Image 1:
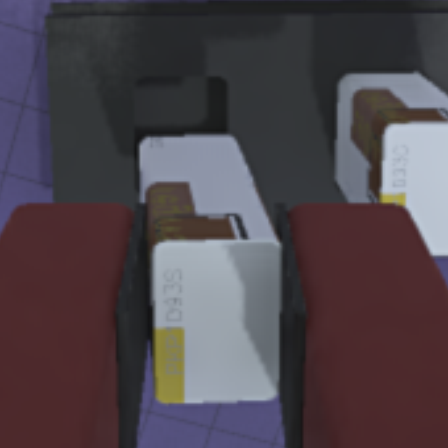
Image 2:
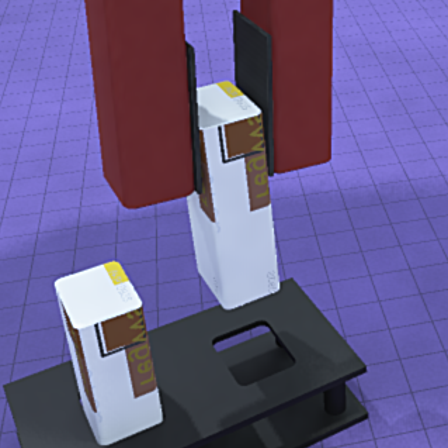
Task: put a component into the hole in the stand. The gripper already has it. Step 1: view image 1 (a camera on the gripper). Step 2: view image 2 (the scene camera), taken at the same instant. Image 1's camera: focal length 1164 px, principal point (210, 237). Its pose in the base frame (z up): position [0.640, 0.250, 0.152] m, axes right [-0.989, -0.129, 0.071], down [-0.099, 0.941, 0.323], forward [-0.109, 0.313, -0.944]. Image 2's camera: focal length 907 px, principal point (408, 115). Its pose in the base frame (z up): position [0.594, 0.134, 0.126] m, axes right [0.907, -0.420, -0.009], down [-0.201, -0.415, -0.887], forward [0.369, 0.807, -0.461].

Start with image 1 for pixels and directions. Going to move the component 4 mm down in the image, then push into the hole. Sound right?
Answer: Not yet. That move goes the wrong way. Shift the component 4 mm up in the image. Then slide it straight in.
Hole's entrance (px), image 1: (181, 137)
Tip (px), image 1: (188, 198)
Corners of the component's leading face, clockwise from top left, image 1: (139, 136), (237, 134), (236, 258), (142, 261)
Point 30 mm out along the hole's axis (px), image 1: (193, 197)
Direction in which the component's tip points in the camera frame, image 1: [-0.08, -0.32, 0.95]
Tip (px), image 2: (238, 279)
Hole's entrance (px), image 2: (253, 351)
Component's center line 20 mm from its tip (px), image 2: (228, 202)
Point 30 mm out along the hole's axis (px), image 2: (240, 240)
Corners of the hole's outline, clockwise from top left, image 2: (209, 339), (264, 318), (298, 363), (240, 388)
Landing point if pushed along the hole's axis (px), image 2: (245, 341)
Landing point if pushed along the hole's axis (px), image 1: (182, 164)
